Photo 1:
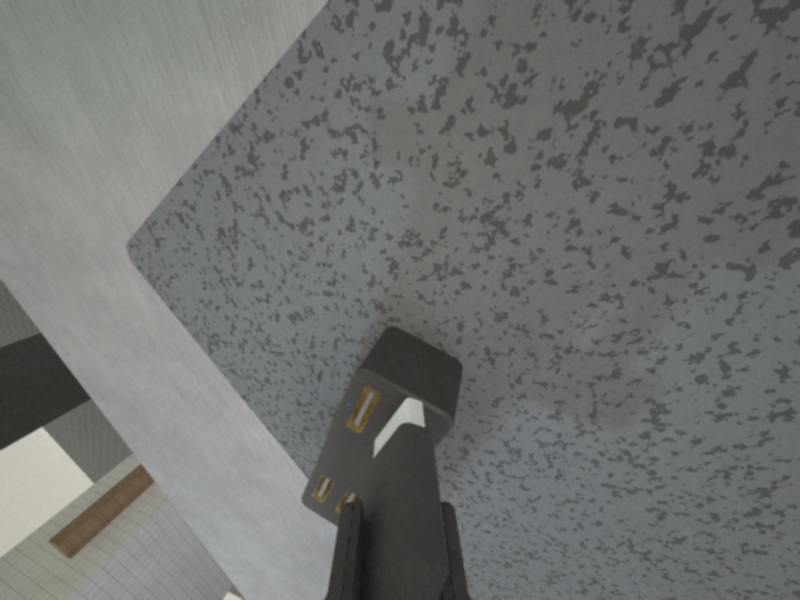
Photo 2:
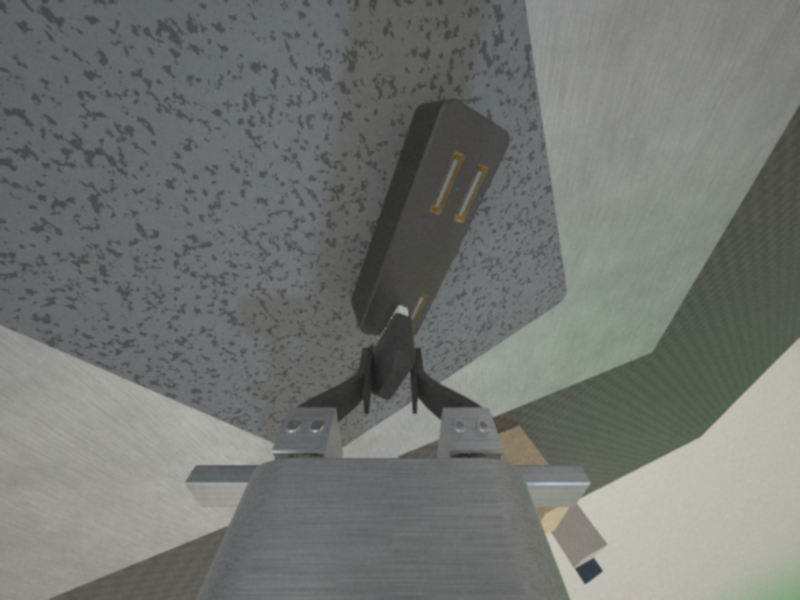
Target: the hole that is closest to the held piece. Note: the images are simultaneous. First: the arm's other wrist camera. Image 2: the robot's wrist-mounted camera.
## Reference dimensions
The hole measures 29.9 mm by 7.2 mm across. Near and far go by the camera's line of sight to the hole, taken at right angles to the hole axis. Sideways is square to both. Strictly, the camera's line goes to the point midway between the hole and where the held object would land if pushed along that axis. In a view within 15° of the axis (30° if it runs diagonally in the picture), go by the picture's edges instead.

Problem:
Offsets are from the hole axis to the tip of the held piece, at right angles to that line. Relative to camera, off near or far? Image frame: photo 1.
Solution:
Near
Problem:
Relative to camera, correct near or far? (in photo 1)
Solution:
Far
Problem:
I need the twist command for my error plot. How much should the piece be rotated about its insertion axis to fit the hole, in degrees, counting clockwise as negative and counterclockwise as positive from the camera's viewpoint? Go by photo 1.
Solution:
5.1°
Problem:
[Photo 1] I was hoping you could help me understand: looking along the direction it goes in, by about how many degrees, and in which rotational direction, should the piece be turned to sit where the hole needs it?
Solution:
5.1° counterclockwise
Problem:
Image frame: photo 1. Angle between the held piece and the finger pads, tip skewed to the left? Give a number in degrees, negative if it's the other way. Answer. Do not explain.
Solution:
0.0
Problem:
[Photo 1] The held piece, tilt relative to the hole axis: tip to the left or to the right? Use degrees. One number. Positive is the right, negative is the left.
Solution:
-18.1
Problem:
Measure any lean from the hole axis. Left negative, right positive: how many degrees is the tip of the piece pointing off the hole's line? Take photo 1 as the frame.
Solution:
-18.1°
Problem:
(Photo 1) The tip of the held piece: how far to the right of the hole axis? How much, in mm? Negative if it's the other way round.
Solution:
+14
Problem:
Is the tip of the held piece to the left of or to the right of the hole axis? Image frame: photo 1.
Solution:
right
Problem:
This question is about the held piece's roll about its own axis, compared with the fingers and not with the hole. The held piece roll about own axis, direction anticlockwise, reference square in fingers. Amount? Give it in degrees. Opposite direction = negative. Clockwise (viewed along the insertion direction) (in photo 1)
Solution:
-26.7
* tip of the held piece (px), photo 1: (397, 422)
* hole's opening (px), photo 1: (362, 411)
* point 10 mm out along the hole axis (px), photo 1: (351, 431)
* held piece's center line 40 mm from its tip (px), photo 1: (397, 563)
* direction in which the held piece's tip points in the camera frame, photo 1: [0.00, -0.49, 0.87]
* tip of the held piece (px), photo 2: (393, 324)
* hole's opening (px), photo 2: (415, 313)
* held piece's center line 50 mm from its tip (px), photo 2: (391, 385)
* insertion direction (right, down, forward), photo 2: [-0.31, -0.51, 0.80]
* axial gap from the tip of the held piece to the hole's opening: 3 mm
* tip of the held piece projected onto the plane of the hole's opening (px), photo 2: (391, 321)
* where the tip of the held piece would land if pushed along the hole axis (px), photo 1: (399, 416)
